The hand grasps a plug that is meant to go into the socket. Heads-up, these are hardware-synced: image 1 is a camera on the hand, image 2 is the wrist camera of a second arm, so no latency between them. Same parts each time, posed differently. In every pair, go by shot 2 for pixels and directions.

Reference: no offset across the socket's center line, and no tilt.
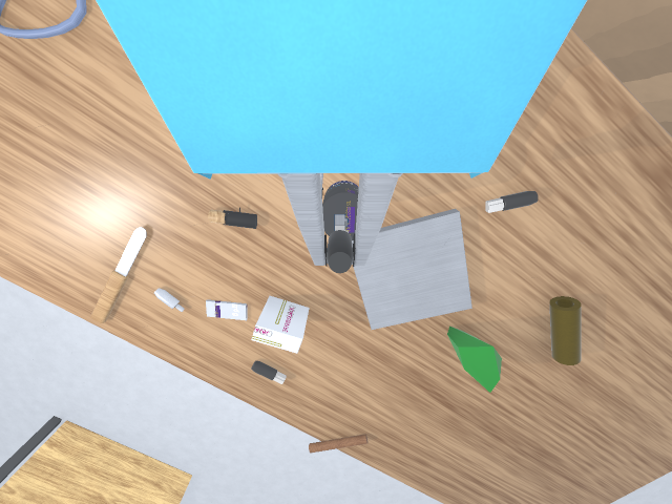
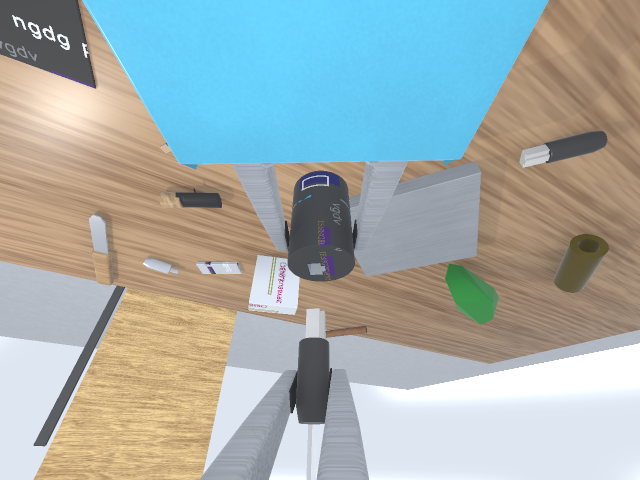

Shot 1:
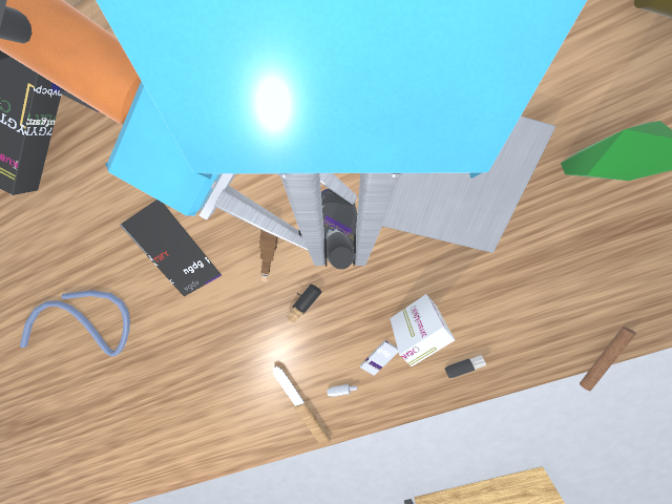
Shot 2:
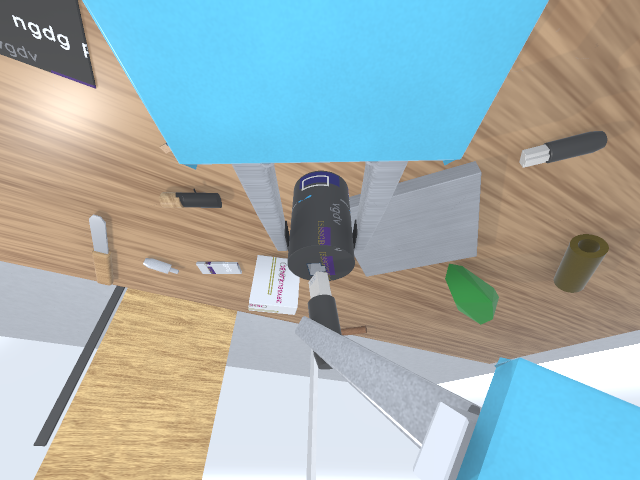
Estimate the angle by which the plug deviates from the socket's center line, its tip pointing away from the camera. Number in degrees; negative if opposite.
1.3

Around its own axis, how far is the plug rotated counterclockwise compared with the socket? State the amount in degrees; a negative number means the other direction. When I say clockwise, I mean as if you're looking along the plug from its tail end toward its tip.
-32.3

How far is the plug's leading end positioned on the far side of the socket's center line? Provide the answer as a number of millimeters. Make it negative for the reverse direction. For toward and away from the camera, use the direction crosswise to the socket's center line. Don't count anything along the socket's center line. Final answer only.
0.7
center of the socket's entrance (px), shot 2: [315, 269]

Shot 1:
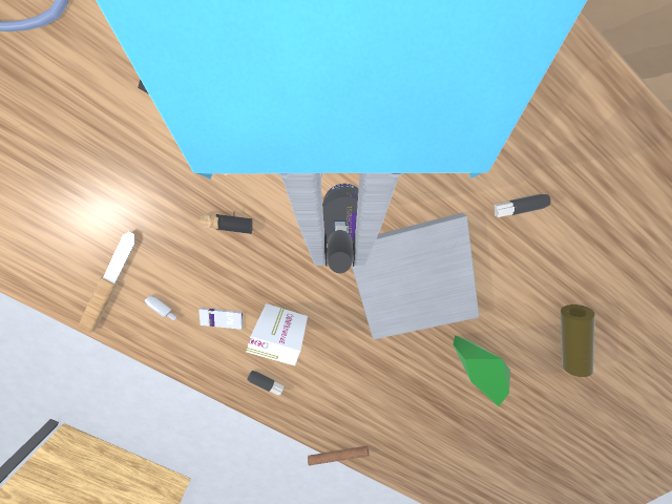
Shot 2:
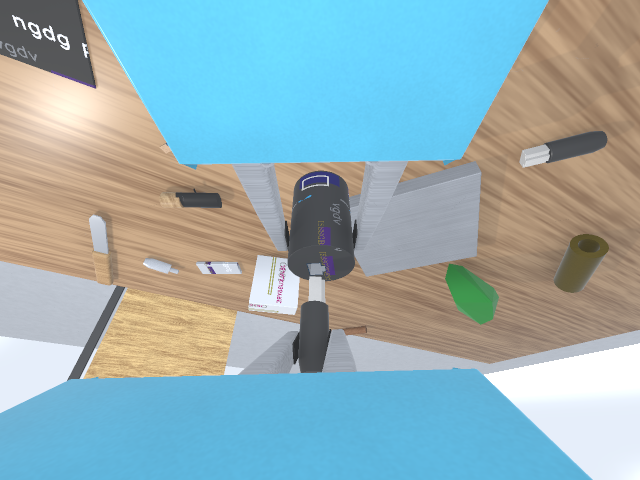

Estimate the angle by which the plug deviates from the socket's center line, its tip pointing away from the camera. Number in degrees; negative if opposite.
0.0

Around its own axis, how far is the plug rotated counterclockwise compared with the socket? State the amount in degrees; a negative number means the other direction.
-9.2

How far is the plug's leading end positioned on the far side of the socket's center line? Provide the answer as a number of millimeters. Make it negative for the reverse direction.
0.2
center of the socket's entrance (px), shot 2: [315, 269]

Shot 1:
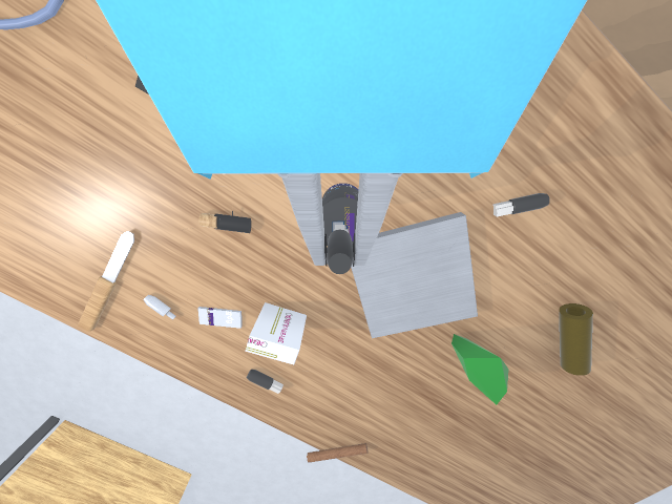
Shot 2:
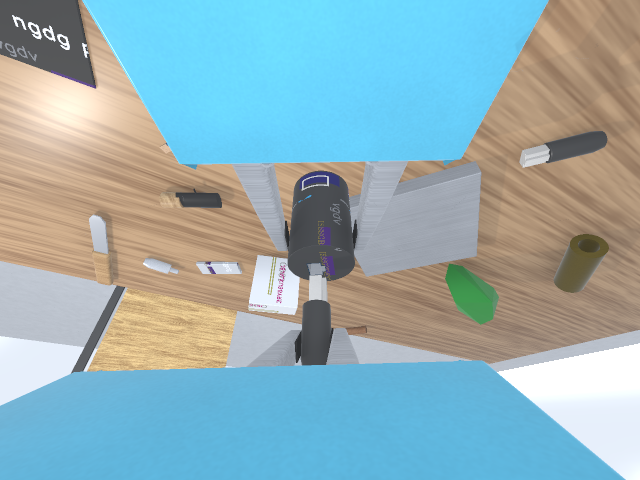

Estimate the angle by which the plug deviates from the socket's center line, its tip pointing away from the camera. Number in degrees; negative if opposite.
-1.1

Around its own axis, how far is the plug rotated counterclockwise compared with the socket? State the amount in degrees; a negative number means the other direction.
0.0

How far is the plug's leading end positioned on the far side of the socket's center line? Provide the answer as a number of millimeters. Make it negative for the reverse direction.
-1.2
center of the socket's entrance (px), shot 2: [315, 269]

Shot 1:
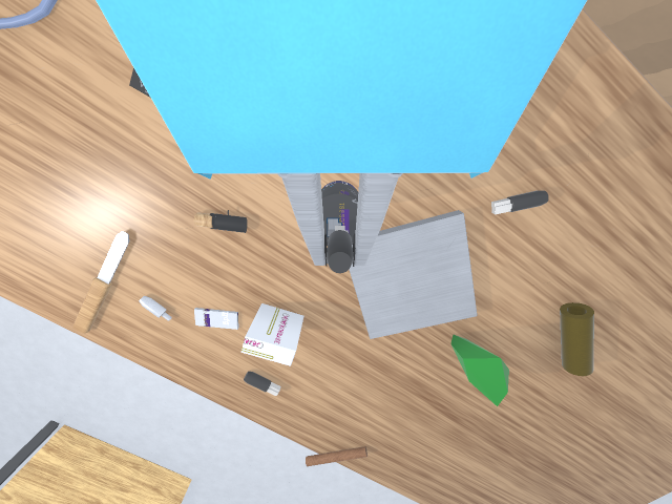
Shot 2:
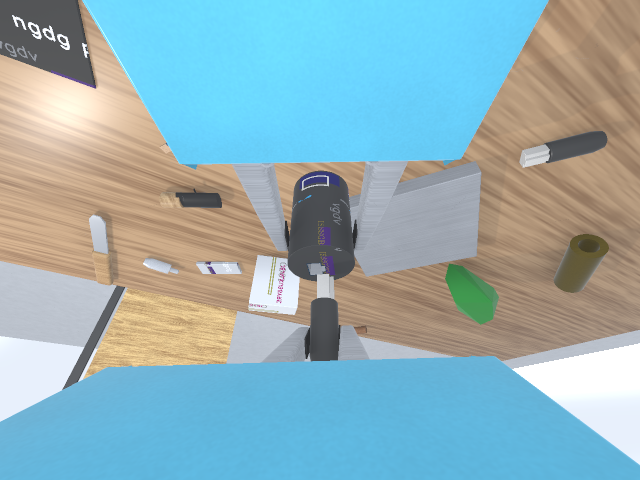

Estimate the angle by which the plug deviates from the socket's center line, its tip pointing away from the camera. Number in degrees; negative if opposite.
0.0

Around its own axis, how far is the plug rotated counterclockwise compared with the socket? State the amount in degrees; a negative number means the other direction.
-0.4

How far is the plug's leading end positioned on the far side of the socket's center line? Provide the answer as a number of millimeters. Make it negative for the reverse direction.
2.3
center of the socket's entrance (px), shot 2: [315, 269]

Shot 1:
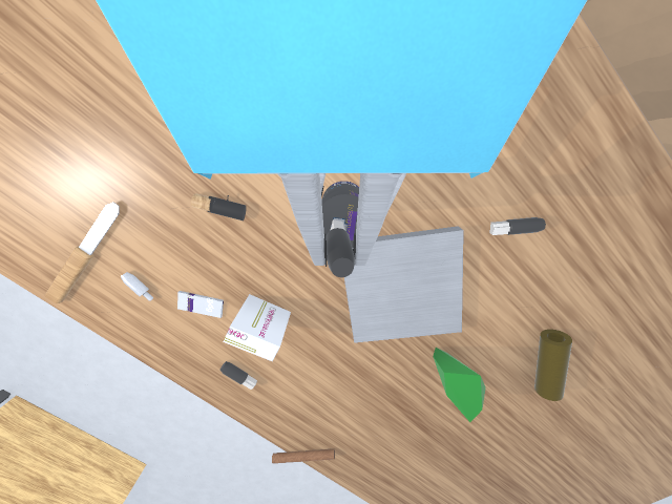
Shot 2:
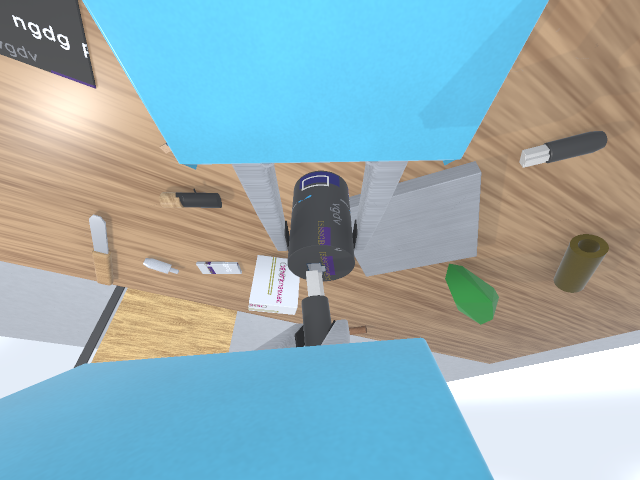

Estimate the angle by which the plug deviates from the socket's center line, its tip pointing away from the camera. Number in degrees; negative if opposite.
-6.6

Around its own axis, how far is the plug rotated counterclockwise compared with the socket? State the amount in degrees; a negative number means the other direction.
-6.9

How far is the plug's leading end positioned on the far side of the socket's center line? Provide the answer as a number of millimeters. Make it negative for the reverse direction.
-0.1
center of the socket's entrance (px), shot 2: [315, 269]
